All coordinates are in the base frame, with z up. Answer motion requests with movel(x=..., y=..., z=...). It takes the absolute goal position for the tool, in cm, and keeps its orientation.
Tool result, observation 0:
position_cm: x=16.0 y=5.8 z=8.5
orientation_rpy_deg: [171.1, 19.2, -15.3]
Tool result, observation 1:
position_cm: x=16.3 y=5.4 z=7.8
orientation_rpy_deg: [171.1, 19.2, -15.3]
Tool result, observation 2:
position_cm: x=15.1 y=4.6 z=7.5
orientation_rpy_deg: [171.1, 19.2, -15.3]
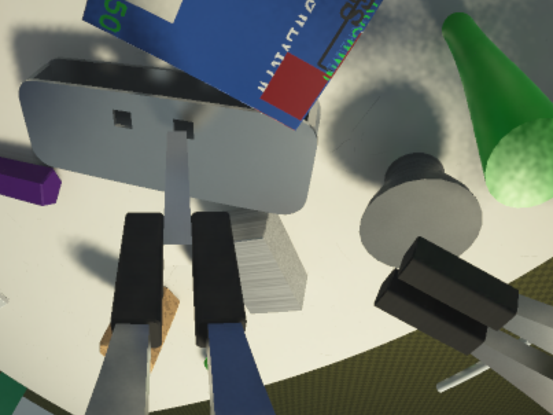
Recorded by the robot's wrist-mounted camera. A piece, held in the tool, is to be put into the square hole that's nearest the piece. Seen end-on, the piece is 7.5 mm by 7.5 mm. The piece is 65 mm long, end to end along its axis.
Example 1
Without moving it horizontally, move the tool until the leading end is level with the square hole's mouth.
movel(x=15.1, y=4.6, z=6.8)
